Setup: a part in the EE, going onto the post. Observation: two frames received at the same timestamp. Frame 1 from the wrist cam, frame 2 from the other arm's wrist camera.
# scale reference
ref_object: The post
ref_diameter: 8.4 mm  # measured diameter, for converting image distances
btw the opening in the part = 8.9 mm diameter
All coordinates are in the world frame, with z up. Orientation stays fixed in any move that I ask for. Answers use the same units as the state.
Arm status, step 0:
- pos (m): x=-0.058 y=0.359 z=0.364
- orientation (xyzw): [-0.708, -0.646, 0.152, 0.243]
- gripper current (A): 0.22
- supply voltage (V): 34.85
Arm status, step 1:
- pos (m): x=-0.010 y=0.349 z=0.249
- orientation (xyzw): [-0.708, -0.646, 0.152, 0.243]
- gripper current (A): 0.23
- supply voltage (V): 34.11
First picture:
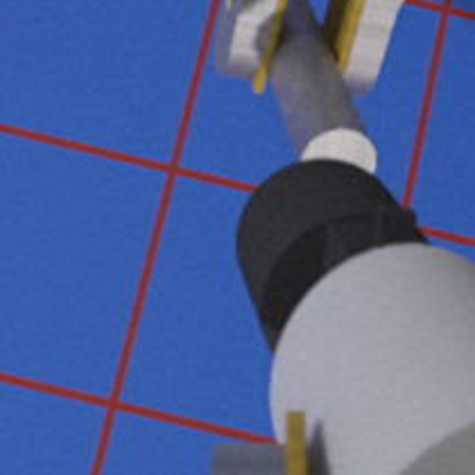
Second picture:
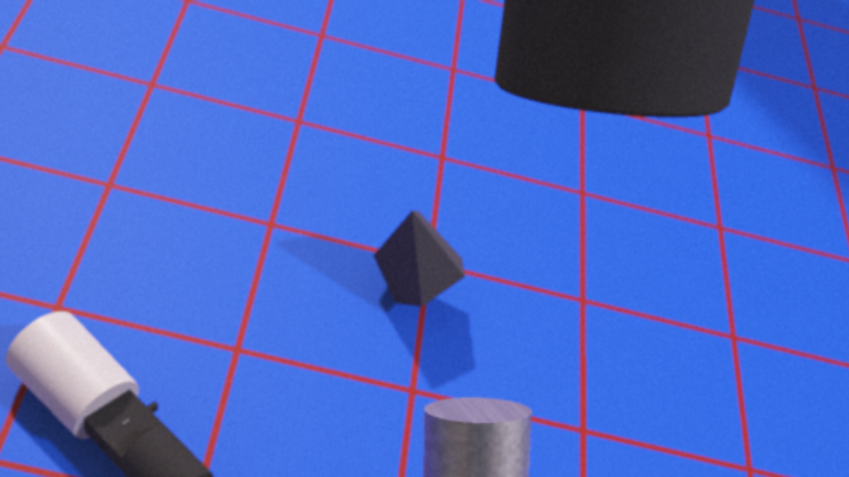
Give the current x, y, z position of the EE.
x=-0.010 y=0.349 z=0.249

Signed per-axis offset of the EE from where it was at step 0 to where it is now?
x=0.048 y=-0.010 z=-0.115
